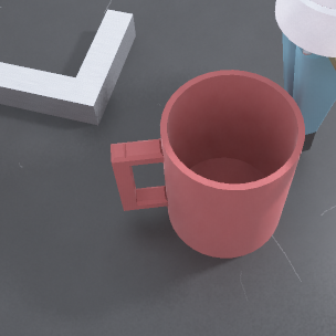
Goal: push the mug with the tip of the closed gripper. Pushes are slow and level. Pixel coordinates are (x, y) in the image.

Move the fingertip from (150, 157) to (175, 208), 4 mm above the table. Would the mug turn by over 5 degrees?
Yes
